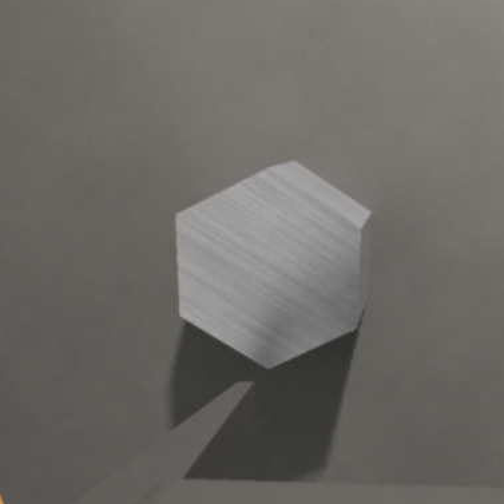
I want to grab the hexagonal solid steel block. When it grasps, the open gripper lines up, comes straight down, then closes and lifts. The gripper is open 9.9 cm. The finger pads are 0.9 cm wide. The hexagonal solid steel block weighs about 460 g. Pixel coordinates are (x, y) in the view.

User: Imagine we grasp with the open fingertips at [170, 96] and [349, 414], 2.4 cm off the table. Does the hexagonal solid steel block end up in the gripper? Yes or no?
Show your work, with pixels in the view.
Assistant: Way in: clear.
The fingers overlap it by 0.6 cm from their tips.
Width at the pads: 4.7 cm
Once gripped, the pads press on it head-on.
Weight: about 460 g
Center of mass: [282, 260], 0.2 cm horizontally from the middle of where it's gripped
The pads can hold that.
Answer: Yes
